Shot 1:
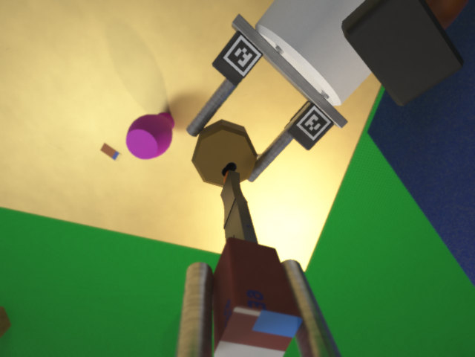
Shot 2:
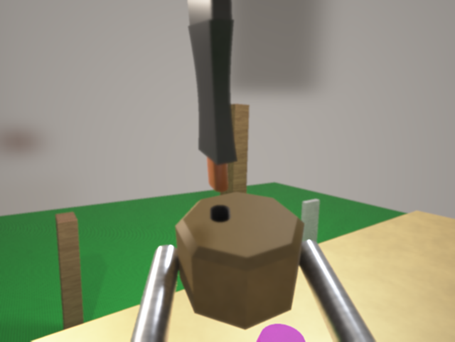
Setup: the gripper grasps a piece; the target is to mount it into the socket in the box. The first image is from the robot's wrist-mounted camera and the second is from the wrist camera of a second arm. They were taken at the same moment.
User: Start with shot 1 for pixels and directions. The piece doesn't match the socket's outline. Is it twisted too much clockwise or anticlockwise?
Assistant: anticlockwise

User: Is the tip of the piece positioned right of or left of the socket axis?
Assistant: Left

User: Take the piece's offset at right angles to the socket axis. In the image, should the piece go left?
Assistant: No

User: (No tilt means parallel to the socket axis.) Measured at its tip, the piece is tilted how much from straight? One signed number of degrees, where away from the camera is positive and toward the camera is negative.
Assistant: -2°

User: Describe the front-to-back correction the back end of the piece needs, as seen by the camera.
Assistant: Leaning toward the camera

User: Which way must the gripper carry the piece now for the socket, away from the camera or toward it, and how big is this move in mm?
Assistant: Toward the camera, 2 mm.

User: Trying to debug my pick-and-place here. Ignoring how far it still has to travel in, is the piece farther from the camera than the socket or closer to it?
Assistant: Farther

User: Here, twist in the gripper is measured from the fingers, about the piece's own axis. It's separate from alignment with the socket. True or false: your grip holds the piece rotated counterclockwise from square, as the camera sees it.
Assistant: False

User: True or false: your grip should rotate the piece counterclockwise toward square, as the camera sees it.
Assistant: True
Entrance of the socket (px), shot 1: (229, 169)
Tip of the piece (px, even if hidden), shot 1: (228, 177)
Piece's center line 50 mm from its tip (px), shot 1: (236, 221)
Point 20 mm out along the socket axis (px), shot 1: (230, 181)
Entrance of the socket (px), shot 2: (220, 213)
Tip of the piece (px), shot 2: (218, 186)
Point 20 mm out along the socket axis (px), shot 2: (219, 153)
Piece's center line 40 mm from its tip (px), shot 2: (210, 44)
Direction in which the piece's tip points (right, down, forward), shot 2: [0.04, 0.92, 0.39]
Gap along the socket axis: 9 mm
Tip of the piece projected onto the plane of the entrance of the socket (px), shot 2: (218, 210)
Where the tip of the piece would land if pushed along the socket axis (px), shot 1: (228, 172)
